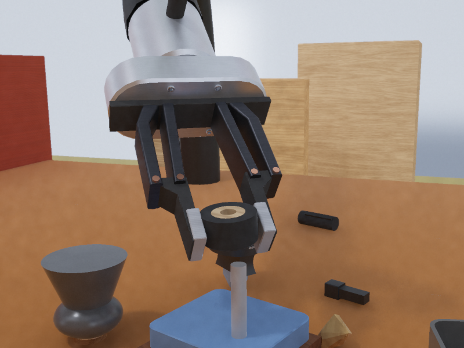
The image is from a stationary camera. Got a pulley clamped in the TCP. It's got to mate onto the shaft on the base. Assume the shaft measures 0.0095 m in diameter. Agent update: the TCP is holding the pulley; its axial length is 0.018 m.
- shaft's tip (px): (238, 264)
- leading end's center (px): (229, 239)
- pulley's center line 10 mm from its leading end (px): (228, 224)
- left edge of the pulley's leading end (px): (201, 241)
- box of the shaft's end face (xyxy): [230, 261, 246, 267]
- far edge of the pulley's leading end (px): (229, 228)
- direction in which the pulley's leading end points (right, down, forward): [0.06, 0.95, 0.30]
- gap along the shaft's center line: 12.5 mm
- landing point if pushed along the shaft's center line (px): (230, 259)
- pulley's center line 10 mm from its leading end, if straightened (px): (229, 223)
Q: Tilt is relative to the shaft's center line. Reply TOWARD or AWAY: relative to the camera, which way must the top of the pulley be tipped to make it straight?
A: AWAY
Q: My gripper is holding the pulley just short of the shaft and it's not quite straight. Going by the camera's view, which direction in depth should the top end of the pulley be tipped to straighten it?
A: Away from the camera
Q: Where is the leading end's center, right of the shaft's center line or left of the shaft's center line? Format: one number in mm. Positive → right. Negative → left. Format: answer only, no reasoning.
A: -4.9
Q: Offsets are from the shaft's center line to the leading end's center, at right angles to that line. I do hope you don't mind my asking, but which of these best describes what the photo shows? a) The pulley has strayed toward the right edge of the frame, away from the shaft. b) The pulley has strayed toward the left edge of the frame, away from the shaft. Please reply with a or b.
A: b
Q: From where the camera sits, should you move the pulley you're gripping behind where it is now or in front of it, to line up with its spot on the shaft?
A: In front
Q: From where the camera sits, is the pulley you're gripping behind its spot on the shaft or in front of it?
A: Behind
